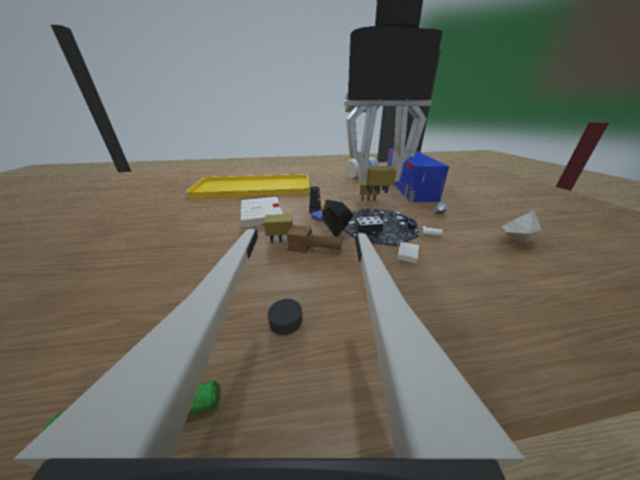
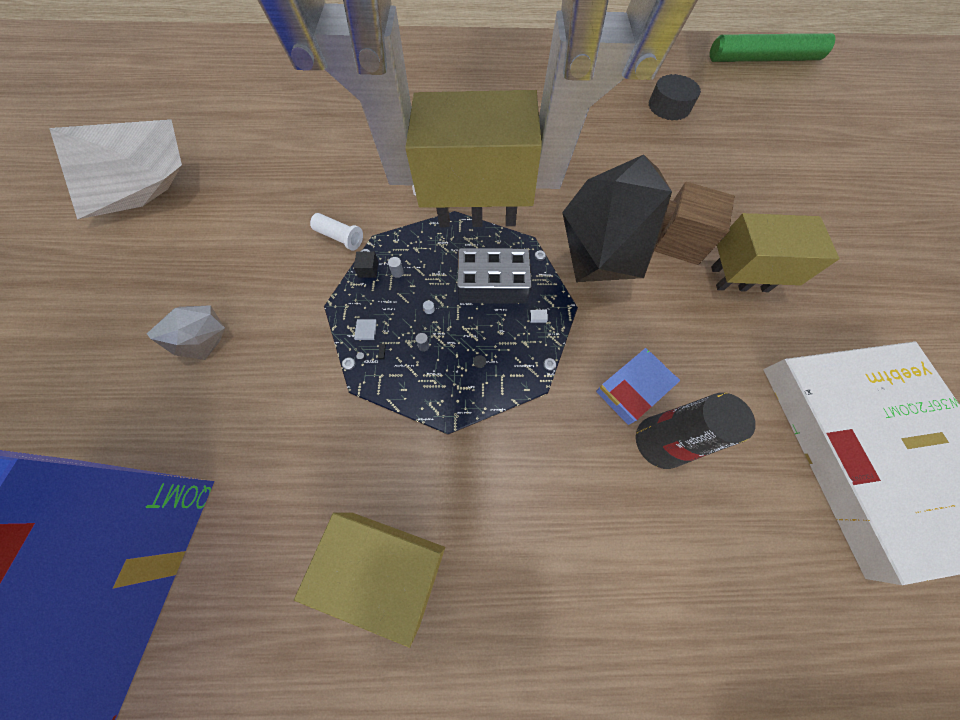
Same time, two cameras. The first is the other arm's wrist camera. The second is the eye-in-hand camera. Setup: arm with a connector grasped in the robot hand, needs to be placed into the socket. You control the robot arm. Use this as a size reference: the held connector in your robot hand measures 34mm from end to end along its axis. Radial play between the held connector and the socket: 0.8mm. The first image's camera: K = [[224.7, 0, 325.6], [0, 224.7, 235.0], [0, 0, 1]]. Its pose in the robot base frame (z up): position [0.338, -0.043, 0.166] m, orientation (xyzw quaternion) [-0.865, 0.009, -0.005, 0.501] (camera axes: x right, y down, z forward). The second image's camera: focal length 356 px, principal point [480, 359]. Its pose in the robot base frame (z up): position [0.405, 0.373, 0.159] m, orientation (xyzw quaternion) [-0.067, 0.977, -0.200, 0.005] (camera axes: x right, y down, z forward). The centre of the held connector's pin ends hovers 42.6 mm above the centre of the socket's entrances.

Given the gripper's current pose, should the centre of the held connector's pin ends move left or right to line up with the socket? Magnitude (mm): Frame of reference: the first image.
left, 5.3 mm
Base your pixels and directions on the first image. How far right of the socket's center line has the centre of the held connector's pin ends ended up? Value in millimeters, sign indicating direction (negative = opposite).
5.3
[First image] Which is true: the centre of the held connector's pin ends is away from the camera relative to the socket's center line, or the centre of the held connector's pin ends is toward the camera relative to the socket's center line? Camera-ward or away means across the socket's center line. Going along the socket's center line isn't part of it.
away
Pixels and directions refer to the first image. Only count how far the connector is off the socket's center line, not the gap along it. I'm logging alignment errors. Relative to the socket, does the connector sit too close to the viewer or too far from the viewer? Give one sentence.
It sits too far from the viewer.
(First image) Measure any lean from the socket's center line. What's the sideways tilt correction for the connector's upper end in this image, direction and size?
Left, 3°
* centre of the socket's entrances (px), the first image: [369, 220]
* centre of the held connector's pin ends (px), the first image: [376, 191]
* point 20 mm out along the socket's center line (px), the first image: [371, 208]
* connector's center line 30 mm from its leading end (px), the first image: [380, 170]
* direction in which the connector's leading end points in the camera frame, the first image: [-0.05, 0.86, 0.51]
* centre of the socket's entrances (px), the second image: [494, 267]
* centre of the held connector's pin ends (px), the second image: [477, 210]
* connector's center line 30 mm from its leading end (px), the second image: [474, 130]
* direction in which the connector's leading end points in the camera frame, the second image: [0.03, 0.41, 0.91]
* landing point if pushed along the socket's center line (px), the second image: [476, 279]
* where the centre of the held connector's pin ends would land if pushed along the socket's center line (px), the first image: [373, 218]
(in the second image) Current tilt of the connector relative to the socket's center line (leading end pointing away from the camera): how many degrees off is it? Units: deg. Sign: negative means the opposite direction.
-1
